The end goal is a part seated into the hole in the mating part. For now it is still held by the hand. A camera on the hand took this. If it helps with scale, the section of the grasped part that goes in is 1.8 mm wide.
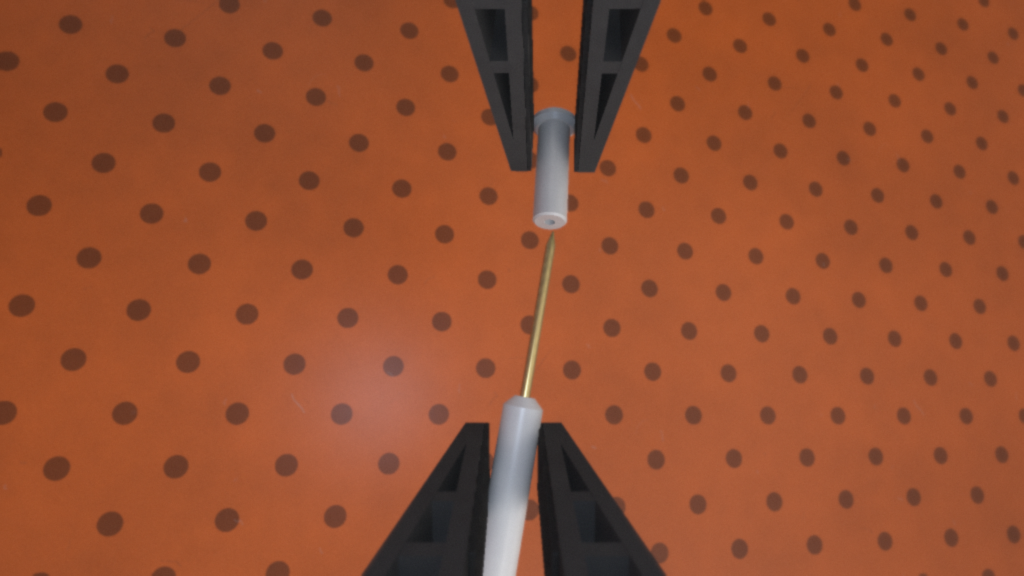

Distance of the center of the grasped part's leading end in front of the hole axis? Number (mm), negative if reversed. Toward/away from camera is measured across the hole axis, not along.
+8

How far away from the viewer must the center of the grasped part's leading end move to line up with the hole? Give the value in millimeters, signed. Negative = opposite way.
+8

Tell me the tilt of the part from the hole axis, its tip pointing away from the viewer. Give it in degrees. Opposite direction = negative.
-12.7

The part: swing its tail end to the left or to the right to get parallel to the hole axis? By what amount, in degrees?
6.8 degrees right

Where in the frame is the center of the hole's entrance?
(549, 222)

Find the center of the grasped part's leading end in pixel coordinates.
(553, 231)

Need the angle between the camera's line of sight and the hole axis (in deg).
61.6

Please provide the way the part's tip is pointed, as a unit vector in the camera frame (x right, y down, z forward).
[0.17, -0.97, 0.15]

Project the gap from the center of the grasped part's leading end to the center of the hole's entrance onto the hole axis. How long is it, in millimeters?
6 mm

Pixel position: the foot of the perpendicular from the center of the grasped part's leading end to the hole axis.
(548, 249)

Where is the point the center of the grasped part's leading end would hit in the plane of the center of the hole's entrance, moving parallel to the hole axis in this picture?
(554, 202)

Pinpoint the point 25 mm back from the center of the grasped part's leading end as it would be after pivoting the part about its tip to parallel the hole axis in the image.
(546, 366)
